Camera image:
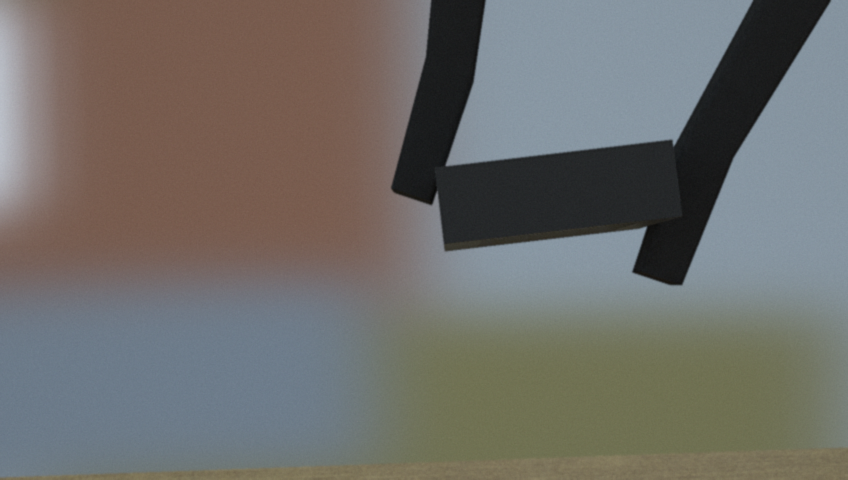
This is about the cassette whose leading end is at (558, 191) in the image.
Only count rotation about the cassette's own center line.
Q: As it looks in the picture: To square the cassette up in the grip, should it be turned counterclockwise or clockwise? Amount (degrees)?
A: clockwise, 25.2°
